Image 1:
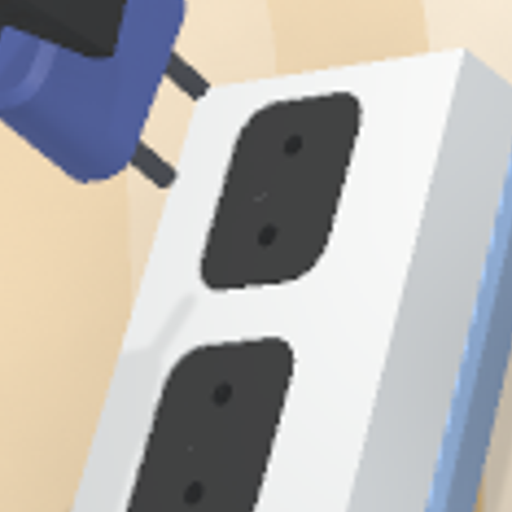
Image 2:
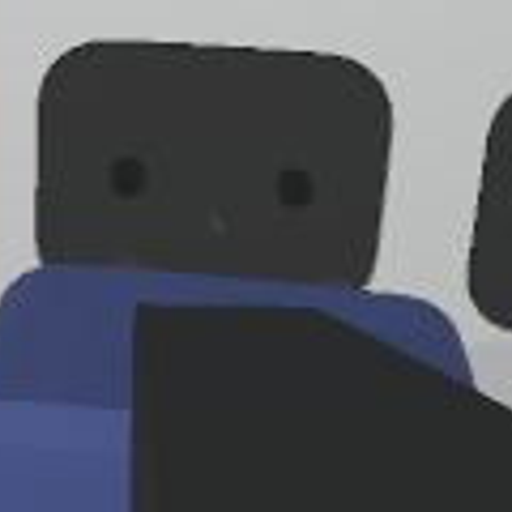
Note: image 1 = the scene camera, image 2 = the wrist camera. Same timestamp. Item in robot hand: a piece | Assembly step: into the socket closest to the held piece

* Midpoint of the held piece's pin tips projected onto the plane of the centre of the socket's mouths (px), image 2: [223, 192]
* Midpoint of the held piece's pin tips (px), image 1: [185, 135]
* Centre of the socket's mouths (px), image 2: [211, 182]
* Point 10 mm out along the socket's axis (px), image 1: [247, 167]
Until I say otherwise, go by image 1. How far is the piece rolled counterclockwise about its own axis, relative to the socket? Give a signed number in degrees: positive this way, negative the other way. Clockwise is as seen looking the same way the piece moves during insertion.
0
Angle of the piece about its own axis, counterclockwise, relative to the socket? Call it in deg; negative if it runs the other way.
0
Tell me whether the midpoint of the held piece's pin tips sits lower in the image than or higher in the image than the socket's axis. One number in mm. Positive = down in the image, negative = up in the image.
1.7
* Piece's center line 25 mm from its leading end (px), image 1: [104, 65]
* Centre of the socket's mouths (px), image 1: [280, 189]
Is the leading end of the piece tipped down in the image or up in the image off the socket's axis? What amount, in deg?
Down, 4°
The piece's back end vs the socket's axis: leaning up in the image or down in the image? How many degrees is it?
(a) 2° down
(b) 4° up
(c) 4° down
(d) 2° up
b
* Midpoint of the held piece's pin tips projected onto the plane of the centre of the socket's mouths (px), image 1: [274, 196]
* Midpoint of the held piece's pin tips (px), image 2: [232, 286]
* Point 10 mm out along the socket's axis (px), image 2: [214, 213]
